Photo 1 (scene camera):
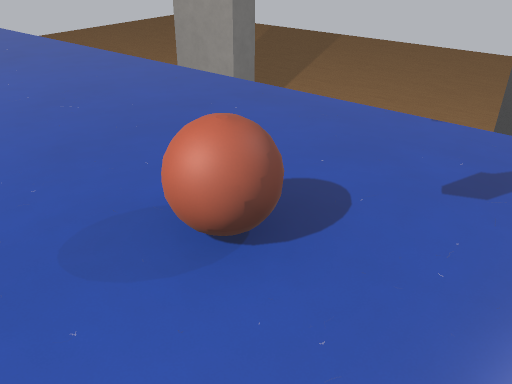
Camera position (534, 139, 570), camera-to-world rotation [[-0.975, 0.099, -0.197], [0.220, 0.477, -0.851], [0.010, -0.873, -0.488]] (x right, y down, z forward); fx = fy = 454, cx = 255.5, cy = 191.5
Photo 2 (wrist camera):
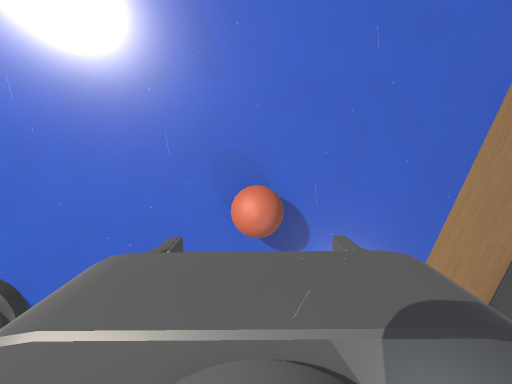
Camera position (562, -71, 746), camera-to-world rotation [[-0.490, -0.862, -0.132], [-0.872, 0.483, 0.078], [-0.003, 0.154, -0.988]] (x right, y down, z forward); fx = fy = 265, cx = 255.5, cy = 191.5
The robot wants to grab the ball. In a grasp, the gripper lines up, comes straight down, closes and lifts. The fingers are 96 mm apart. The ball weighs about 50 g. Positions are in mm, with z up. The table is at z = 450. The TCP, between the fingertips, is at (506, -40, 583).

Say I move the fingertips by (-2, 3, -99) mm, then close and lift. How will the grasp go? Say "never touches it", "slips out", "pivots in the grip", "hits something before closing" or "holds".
holds

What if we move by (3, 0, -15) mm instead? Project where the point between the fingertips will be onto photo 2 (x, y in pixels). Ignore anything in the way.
(255, 239)

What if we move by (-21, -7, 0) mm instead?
(282, 273)

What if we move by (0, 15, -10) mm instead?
(238, 255)

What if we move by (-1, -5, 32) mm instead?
(267, 271)

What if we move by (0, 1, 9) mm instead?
(255, 257)

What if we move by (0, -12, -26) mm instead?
(271, 230)

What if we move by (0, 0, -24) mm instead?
(257, 238)

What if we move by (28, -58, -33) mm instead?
(307, 166)
